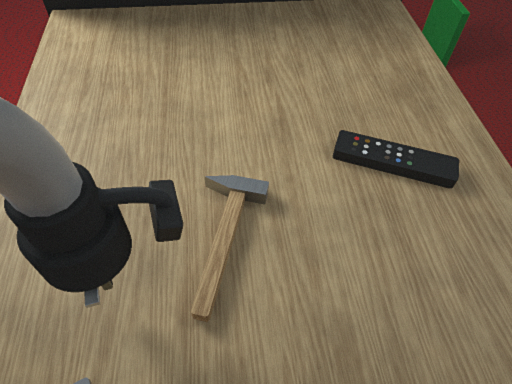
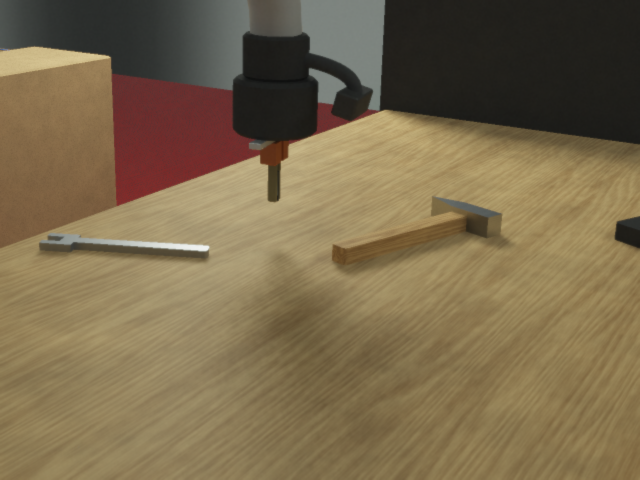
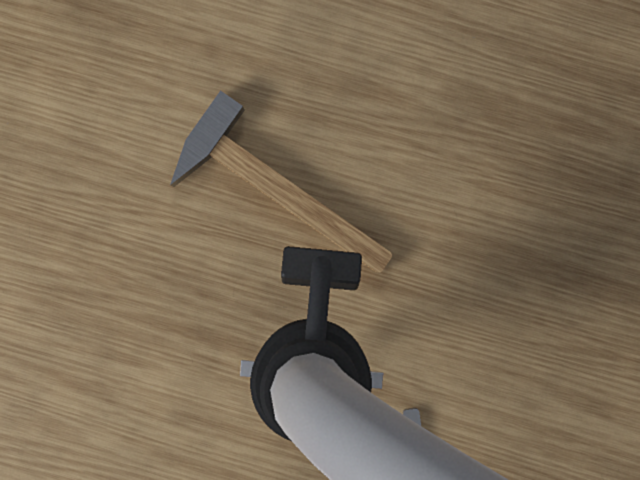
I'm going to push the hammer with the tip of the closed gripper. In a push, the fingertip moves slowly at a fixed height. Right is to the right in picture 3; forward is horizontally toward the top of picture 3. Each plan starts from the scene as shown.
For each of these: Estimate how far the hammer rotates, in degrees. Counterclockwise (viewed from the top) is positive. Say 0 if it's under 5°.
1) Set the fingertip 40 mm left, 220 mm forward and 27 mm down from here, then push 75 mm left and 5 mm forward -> 18
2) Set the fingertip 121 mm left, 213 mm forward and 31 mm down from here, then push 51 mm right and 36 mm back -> 0
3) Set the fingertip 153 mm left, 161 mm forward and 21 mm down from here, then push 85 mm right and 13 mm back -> 53
